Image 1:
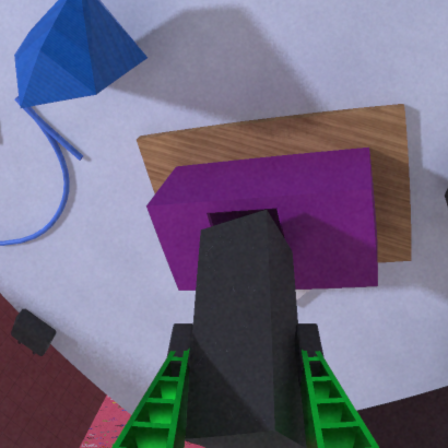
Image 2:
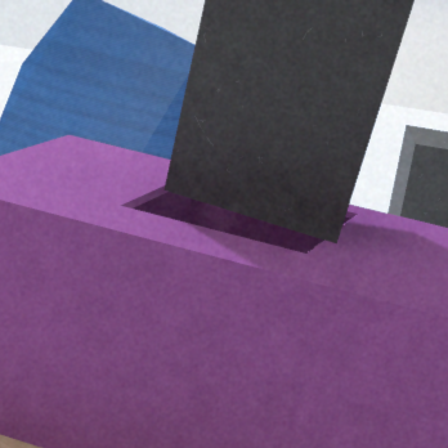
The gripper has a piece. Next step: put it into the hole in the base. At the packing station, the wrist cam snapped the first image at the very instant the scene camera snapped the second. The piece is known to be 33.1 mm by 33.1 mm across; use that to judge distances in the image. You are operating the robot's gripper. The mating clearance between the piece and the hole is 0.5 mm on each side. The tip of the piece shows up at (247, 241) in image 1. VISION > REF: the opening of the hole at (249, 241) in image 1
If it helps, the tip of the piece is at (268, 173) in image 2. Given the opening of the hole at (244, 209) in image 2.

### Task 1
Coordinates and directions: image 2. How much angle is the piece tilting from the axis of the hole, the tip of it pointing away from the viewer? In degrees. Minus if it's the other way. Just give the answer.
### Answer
18
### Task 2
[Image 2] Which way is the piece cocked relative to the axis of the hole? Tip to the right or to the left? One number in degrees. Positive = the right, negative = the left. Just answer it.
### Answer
-4
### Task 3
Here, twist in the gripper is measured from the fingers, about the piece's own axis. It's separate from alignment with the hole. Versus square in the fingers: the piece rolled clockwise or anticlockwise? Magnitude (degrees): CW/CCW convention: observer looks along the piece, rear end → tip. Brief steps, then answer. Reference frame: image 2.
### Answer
Across its tip, its midline runs from (186, 148) to (350, 198)
Square in the fingers, that would run from (202, 134) to (337, 214)
So it's rolled about 25° anticlockwise
So: 25° anticlockwise
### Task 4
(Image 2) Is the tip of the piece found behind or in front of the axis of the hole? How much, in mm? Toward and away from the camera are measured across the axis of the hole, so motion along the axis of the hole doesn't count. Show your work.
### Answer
Image 2: tip at (268, 173), hole at (244, 209)
Image 1: tip at (247, 241), hole at (249, 241)
Let g be the gap along the axis, d the offset away from image 2's camera, and s the offset to the right in image 2
s ≈ 3.2 mm
In image 2 it looks 7.7 mm out along the axis: 0.97 g + 0.25 d = 7.7
In image 1 it looks 0.2 mm out along the axis: 0.63 g - 0.55 d - 0.55 s = 0.2
Solving: g = 6.8 mm, d = 4.3 mm
So: 4.3 mm behind
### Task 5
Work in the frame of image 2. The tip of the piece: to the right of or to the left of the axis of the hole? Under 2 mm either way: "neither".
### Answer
right
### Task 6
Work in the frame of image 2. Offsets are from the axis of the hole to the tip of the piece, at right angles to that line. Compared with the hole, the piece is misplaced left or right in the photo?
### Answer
Right
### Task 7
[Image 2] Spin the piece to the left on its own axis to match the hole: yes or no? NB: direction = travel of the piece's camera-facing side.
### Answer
yes
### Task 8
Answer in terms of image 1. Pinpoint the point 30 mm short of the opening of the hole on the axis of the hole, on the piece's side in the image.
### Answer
(234, 280)
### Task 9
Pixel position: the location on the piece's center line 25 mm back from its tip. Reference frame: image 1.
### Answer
(248, 284)
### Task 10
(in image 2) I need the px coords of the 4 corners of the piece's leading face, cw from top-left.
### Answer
(206, 110), (362, 158), (336, 243), (163, 190)
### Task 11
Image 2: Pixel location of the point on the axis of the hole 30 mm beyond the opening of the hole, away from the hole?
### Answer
(271, 53)
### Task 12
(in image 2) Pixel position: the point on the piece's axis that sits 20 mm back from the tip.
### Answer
(292, 82)
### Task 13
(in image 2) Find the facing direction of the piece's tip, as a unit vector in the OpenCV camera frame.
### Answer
[-0.22, 0.77, 0.60]
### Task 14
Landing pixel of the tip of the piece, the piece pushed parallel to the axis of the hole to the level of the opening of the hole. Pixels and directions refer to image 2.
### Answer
(262, 207)
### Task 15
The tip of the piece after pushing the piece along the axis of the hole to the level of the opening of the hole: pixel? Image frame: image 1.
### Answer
(250, 232)
